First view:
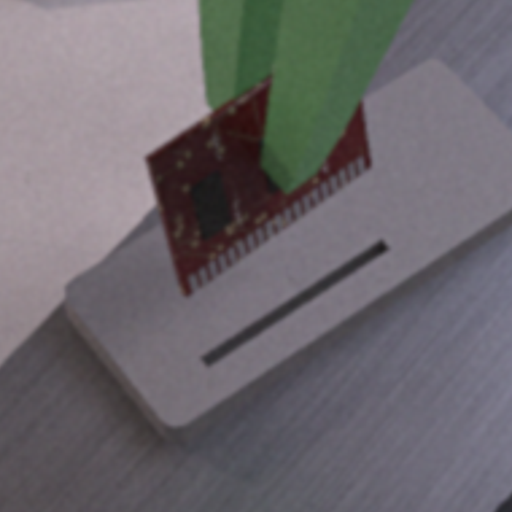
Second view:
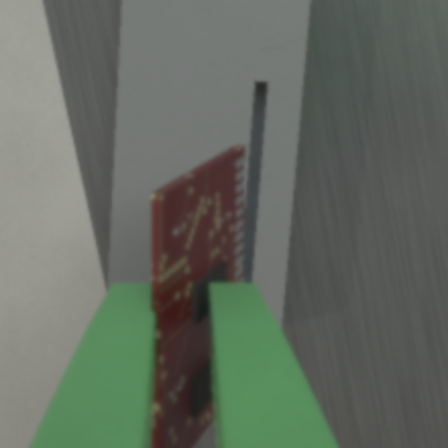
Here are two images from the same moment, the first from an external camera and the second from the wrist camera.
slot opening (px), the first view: [296, 302]
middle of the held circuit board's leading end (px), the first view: [278, 229]
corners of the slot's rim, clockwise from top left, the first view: [199, 357], [382, 239], [390, 248], [208, 368]
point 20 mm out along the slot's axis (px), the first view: [300, 245]
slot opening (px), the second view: [253, 185]
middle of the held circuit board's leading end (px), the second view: [238, 266]
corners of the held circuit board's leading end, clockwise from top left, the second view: [236, 145], [245, 146], [241, 382], [232, 380]
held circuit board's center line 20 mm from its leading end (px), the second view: [189, 312]
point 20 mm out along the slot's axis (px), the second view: [246, 218]
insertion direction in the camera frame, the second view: [0.14, -0.16, 0.98]
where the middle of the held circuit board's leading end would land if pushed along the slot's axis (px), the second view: [250, 209]
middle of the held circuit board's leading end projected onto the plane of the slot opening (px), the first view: [274, 315]
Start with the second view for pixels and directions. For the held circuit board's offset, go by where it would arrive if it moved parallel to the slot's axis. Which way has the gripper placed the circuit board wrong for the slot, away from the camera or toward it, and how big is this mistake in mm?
Away from the camera, 4.9 mm.
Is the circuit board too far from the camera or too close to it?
Too far from the camera, by 4.9 mm.
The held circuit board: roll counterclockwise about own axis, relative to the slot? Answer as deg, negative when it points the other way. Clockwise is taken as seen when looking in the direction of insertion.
3.6
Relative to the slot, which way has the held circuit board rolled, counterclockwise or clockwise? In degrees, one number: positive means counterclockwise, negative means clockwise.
3.6
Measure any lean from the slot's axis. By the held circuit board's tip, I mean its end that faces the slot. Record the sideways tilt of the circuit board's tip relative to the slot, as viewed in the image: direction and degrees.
Right, 15.9°
